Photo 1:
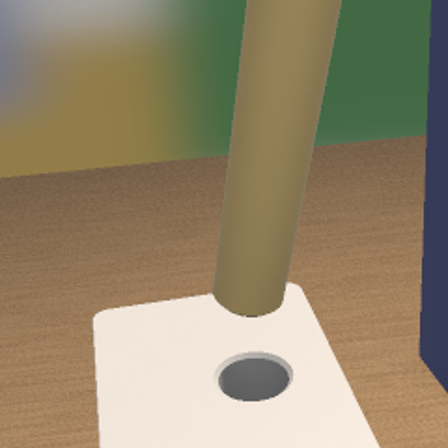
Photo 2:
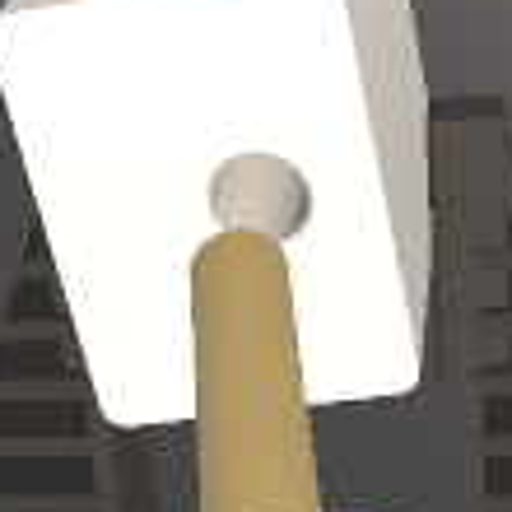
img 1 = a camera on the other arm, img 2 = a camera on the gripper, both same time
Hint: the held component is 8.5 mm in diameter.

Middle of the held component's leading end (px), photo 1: [247, 299]
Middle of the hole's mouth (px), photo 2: [257, 204]
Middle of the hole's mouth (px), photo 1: [253, 375]
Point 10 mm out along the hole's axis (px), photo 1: [249, 311]
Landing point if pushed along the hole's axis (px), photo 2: [255, 205]
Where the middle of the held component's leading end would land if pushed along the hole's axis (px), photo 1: [251, 376]
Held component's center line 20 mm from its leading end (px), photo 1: [271, 142]
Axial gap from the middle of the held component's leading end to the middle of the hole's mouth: 11.7 mm
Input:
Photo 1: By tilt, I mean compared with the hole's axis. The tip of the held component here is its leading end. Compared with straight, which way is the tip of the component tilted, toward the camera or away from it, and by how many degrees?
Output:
Away from the camera, 4°
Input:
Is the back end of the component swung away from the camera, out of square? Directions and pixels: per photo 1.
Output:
No
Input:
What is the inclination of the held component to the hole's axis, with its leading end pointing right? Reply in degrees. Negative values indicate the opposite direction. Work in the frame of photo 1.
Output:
-10
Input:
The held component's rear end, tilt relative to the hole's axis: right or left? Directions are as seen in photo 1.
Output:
Right
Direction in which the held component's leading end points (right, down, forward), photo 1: [-0.11, 0.75, 0.66]
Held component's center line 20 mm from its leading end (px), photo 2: [250, 402]
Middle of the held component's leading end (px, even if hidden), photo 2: [238, 266]
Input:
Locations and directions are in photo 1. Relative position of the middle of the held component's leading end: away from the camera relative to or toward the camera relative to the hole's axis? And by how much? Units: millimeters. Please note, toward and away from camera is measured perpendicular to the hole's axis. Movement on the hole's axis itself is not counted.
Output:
0.1 mm toward
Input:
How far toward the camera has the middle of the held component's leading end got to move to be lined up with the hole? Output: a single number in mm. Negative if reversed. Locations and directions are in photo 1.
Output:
-0.1
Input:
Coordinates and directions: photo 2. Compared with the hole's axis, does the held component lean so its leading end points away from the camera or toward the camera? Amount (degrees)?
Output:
0°
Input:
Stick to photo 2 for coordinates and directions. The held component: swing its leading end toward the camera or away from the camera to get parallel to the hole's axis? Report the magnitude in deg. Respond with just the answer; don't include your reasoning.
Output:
0°
